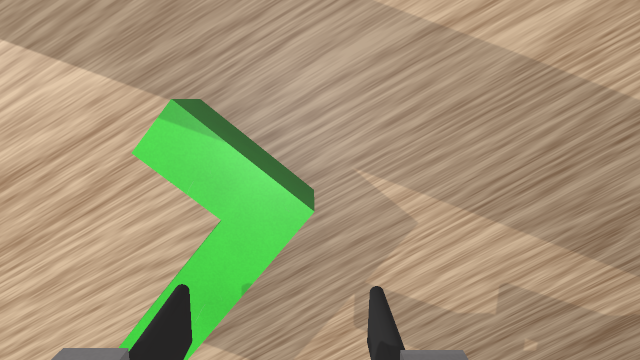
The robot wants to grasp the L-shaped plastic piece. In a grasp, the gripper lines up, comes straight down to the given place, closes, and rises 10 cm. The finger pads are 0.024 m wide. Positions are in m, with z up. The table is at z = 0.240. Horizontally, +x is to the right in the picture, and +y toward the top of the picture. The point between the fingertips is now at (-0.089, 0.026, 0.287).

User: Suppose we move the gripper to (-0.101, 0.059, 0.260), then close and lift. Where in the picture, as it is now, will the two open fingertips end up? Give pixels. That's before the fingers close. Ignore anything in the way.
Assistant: (176, 199) and (329, 202)

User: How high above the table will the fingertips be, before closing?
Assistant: 0.020 m

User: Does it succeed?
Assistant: Yes.

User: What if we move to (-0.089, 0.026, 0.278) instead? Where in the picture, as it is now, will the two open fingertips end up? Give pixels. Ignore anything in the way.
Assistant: (199, 300) and (364, 301)
